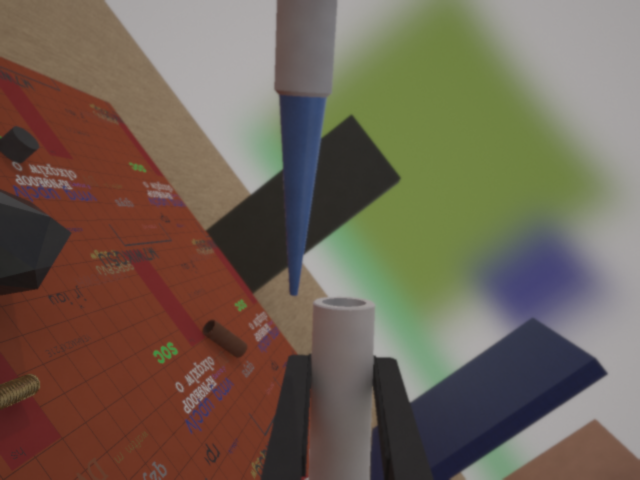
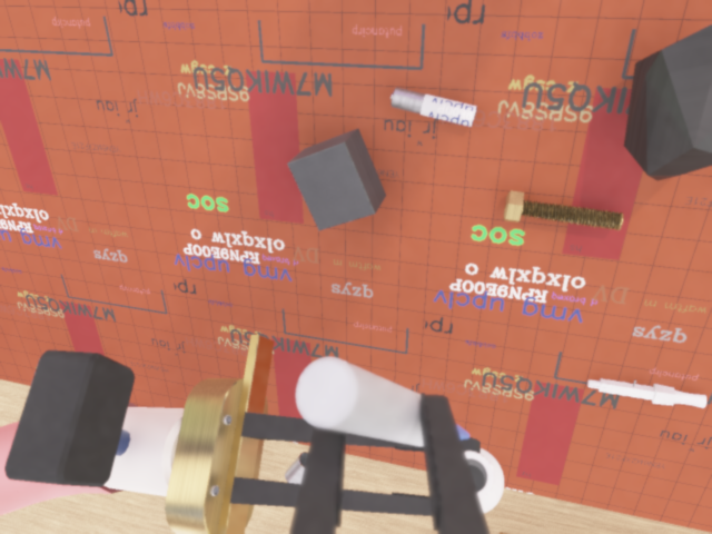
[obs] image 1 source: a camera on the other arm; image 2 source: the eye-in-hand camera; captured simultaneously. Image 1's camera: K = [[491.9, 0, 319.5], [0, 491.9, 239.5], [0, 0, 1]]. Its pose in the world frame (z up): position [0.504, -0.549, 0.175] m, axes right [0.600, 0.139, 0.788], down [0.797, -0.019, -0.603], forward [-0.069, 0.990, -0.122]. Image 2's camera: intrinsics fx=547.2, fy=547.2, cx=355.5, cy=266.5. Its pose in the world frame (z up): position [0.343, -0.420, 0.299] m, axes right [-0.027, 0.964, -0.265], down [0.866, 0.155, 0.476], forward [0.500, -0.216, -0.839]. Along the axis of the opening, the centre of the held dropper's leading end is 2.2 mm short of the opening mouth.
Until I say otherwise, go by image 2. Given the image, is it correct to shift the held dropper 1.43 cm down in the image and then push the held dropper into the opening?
No. Swing the held dropper's back end 14 degrees right, pivoting on its tip. Then make that move, and guide it straight in.
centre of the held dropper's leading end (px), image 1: (293, 294)
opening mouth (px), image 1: (344, 302)
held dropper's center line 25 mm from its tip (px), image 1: (297, 207)
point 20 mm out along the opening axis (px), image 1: (346, 231)
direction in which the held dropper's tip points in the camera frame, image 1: [-0.06, 0.95, 0.30]
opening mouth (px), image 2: (470, 475)
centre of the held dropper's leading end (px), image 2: (466, 435)
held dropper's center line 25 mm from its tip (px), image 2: (448, 429)
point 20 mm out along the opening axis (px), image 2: (470, 473)
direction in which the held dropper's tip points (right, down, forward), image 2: [0.42, 0.34, 0.84]
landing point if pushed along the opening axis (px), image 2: (466, 436)
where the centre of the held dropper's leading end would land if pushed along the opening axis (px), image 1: (293, 302)
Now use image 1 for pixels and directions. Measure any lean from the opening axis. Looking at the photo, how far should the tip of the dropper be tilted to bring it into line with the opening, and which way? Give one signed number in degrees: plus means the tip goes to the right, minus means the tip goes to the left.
2°
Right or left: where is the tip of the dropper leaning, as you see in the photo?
left
